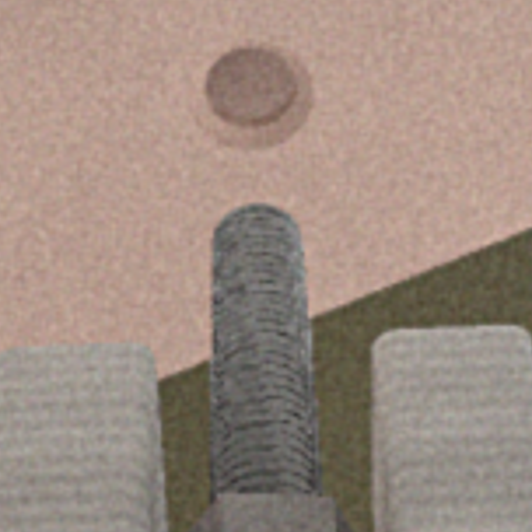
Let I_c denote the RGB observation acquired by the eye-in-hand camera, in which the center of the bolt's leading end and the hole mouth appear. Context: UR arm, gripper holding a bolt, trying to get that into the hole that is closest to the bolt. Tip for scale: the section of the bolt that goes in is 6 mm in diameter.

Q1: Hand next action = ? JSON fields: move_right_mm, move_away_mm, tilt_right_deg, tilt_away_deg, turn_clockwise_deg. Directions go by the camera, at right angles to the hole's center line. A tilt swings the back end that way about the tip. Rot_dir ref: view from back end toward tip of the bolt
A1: {"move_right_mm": -0.1, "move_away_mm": -0.1, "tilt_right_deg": 0, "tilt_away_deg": 0, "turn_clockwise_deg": 0}

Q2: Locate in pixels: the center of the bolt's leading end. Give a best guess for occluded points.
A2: x=257, y=240

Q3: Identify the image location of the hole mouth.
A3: x=250, y=95

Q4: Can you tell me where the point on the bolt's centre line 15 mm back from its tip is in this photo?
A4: x=262, y=382

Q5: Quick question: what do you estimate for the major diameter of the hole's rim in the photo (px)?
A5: 93 px

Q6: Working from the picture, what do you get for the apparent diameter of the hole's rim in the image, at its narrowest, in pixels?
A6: 81 px

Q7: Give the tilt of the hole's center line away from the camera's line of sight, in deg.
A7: 28 degrees

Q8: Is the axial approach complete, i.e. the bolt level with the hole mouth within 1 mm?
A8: no

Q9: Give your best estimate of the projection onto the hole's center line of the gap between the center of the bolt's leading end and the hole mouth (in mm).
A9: 19.3 mm

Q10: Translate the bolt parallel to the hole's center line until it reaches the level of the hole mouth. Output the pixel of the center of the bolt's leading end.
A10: x=252, y=96

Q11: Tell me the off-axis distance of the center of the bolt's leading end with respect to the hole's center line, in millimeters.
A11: 0.1 mm
